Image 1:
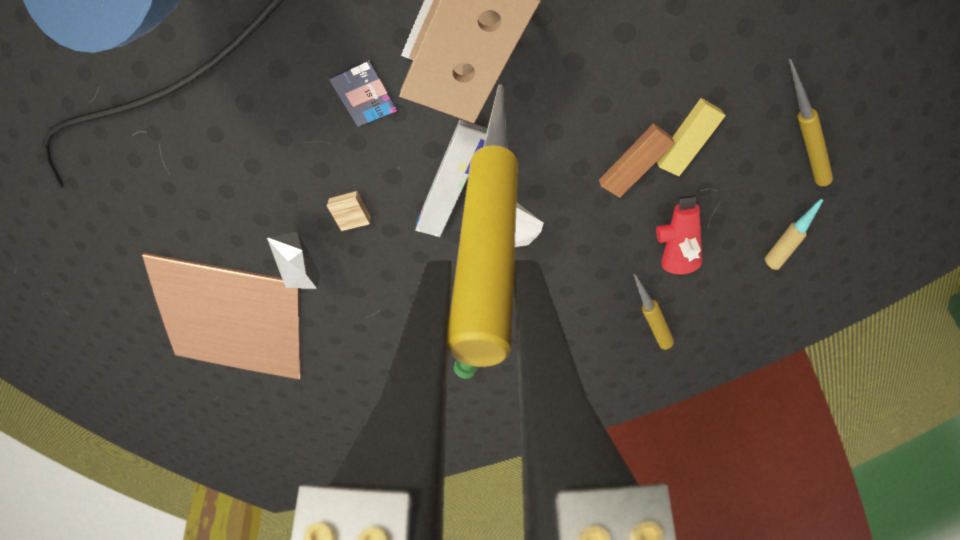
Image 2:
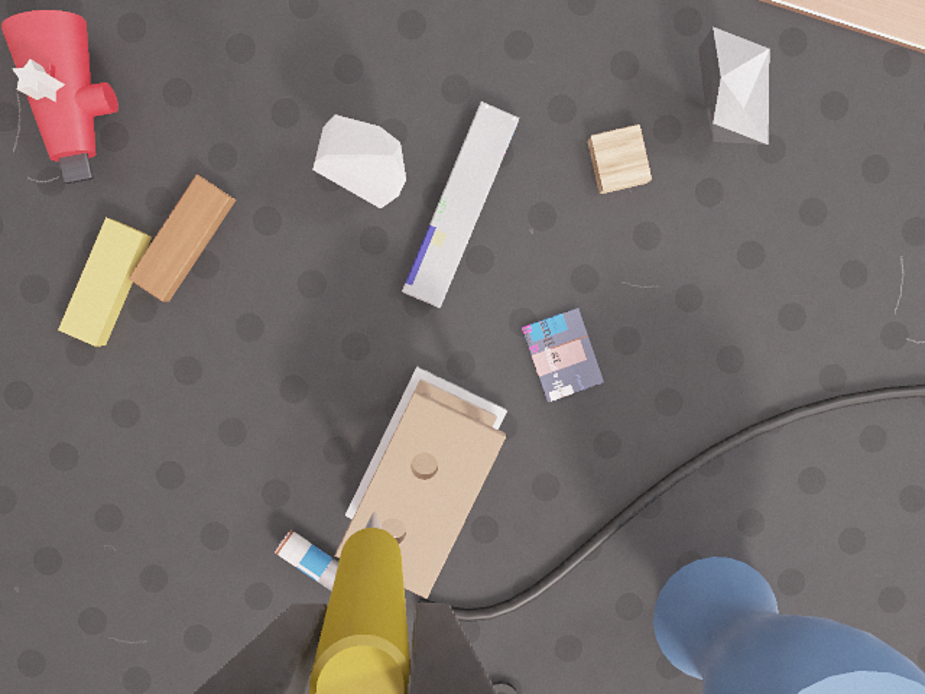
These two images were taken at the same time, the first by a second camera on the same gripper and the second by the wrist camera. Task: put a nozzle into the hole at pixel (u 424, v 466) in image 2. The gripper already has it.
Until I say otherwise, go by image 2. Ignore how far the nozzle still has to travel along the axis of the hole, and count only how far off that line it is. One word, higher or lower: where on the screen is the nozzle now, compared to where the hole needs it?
lower
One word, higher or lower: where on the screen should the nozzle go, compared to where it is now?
higher
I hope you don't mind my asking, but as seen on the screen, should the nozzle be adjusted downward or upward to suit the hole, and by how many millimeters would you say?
Upward, 7.3 mm
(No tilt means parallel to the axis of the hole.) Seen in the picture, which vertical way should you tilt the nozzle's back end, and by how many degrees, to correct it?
Down, 4°
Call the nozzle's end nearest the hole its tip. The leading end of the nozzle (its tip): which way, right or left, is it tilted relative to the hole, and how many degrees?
Left, 6°
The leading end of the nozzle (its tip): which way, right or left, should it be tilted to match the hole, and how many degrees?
Right, 6°
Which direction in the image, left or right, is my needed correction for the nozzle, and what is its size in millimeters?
Right, 12.9 mm
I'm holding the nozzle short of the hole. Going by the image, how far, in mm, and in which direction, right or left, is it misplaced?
12.9 mm, left
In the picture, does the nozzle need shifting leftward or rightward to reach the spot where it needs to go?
It needs shifting rightward.
